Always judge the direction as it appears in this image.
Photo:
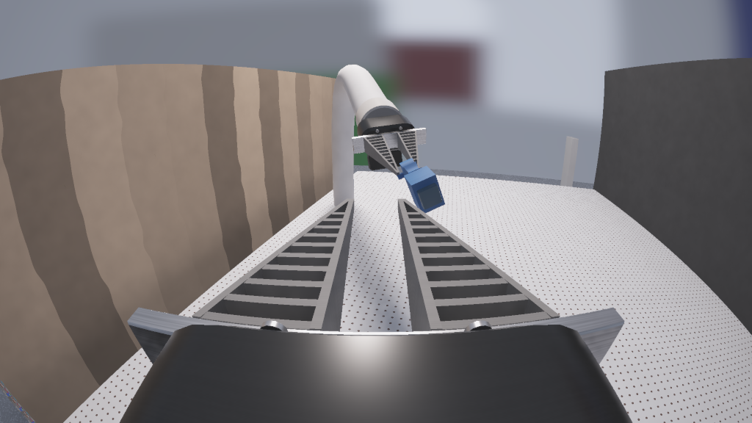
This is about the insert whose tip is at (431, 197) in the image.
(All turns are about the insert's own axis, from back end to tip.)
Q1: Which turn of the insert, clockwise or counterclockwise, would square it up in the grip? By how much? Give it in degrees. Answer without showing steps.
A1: 16° clockwise
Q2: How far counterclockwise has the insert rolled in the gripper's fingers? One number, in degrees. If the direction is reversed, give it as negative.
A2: 16
